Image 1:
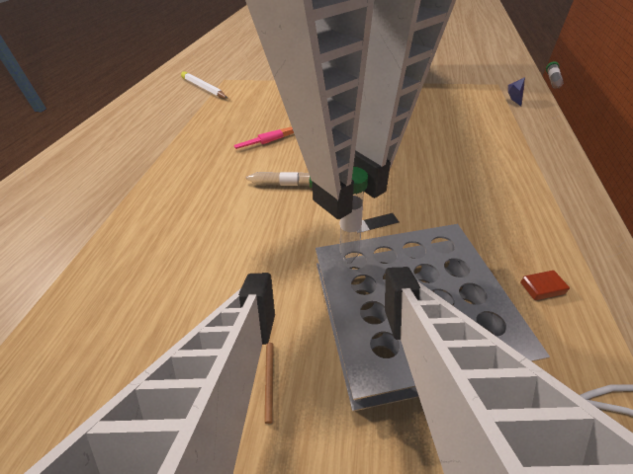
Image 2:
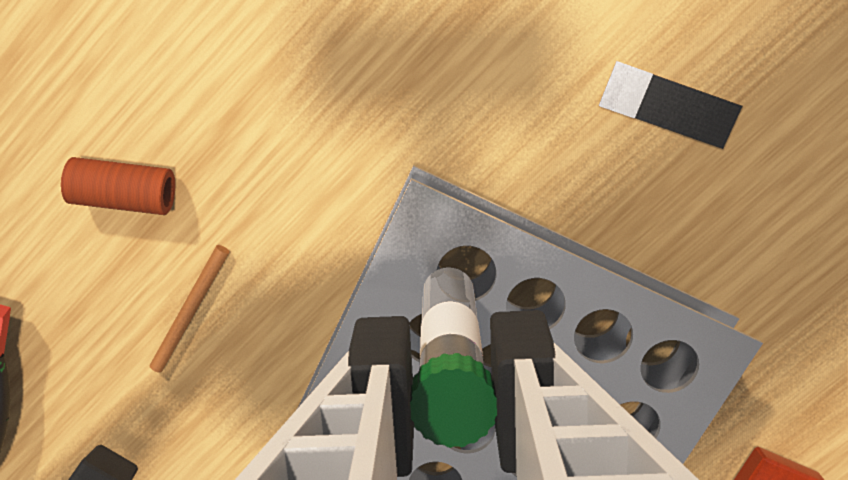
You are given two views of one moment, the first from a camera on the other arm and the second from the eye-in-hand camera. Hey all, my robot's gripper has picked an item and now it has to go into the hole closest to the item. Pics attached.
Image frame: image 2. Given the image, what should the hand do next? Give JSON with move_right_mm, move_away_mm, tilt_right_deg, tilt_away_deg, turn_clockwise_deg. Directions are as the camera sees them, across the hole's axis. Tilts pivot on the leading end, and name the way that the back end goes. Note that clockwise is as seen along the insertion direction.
{"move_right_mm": 4.5, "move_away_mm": 0.4, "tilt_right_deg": 0, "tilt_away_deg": 0, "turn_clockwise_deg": 0}
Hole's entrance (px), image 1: (355, 259)
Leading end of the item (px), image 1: (349, 262)
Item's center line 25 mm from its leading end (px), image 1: (350, 232)
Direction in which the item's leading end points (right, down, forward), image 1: [0.04, 0.70, 0.72]
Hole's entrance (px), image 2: (466, 274)
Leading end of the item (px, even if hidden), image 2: (447, 276)
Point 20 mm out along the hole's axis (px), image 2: (469, 305)
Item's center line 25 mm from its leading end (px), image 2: (449, 316)
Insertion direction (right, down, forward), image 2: [0.01, -0.29, 0.96]
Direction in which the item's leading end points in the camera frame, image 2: [0.01, -0.29, 0.96]
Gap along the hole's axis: 1.3 mm
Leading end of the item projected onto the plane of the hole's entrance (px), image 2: (447, 274)
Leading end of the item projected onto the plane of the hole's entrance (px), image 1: (349, 263)
